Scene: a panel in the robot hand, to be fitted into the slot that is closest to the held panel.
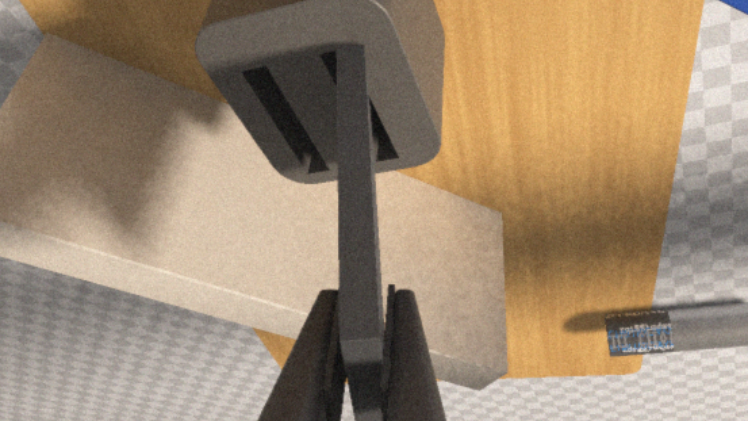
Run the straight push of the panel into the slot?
Not yet. Swing the panel's rear end 7° to the left and 4° further from the camera, pivoting on its tip. Roll it 17° anticlockwise, as seen from its rear end. Move the panel 1.4 mm to the right and 2.4 mm further from the camera. Then guide it straight in.

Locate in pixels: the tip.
(357, 108)

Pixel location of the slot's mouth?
(362, 110)

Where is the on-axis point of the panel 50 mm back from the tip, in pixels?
(362, 262)

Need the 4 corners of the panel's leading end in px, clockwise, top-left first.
(336, 45), (364, 43), (374, 161), (350, 163)

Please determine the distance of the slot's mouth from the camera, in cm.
19.0 cm

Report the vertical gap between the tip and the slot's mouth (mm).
2.2 mm

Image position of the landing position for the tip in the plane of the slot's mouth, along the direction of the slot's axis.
(357, 102)

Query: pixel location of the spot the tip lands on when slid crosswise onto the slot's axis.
(361, 115)

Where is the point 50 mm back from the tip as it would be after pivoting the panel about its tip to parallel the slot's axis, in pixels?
(333, 268)
